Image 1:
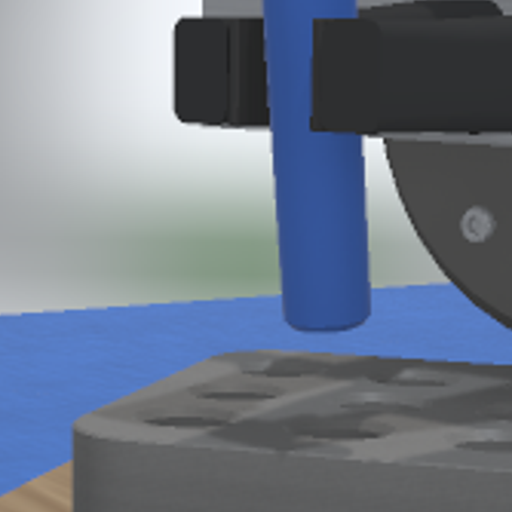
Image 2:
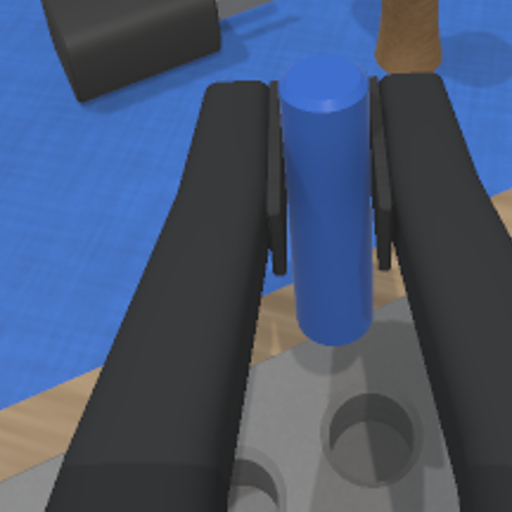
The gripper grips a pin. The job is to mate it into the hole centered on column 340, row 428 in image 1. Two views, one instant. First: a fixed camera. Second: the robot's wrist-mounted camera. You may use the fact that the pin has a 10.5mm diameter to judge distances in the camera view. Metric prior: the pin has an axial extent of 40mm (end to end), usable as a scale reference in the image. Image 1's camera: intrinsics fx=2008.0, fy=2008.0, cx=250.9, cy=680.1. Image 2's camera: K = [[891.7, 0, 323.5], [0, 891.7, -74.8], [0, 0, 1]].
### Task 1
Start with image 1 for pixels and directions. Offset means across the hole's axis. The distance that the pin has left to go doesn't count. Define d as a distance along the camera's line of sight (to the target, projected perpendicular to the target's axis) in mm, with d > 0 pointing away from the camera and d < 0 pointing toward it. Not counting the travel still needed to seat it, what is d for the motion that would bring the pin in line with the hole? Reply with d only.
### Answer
9.3

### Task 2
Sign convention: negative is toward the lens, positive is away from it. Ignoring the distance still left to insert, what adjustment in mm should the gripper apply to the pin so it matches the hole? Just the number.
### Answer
9.3

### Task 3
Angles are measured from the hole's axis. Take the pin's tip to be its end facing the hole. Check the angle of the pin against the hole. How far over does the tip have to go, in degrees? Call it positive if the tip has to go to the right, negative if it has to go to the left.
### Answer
-5°

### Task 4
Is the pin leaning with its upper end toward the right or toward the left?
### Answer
Its upper end is leaning toward the left.

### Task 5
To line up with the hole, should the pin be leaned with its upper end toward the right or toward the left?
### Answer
Its upper end should be leaned toward the right.

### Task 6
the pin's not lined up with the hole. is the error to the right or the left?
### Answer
to the left

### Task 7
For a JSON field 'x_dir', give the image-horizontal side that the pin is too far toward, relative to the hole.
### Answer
left

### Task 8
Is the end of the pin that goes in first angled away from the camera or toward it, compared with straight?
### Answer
away

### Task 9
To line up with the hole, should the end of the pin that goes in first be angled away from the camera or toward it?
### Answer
toward
